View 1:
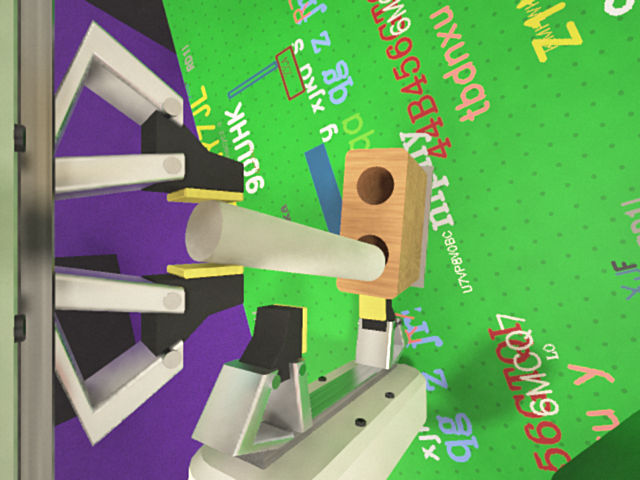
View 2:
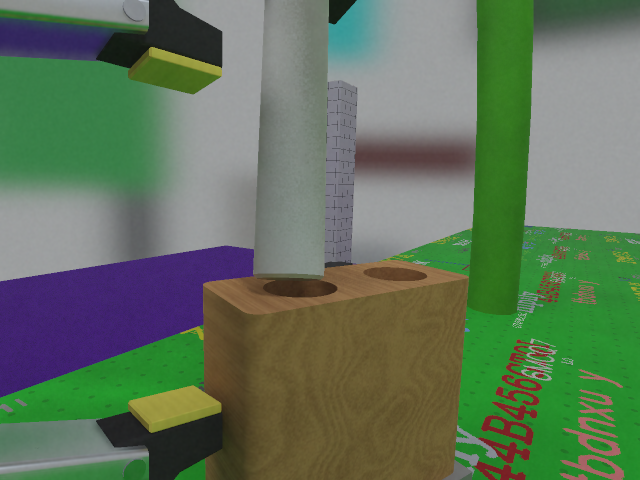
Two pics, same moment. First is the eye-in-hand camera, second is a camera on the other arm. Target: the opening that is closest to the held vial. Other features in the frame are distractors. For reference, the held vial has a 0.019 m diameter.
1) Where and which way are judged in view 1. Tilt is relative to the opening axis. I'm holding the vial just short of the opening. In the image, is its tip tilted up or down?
Down
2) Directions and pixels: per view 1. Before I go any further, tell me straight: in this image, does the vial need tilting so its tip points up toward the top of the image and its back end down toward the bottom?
Yes
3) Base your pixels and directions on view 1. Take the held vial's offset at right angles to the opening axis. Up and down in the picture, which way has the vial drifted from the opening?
Down
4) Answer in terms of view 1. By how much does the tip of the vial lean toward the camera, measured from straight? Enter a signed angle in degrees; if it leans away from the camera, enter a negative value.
10°
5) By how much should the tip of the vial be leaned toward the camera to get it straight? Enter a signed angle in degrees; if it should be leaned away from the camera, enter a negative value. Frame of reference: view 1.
-10°
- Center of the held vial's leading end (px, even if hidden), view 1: [369, 263]
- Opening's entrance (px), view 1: [369, 253]
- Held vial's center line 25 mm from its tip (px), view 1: [342, 257]
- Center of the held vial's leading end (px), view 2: [288, 279]
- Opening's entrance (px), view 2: [300, 287]
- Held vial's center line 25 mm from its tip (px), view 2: [291, 188]
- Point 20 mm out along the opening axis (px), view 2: [301, 215]
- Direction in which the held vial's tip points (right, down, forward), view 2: [-0.02, 0.99, -0.14]
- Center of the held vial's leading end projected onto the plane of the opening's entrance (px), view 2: [288, 290]
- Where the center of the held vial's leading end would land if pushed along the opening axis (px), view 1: [371, 262]
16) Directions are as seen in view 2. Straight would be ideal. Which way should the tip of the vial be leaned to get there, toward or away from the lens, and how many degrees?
Away from the lens, 16°
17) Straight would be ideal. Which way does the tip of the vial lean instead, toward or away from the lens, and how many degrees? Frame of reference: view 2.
Toward the lens, 16°
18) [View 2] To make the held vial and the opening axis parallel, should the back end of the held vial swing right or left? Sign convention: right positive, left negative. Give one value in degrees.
-1
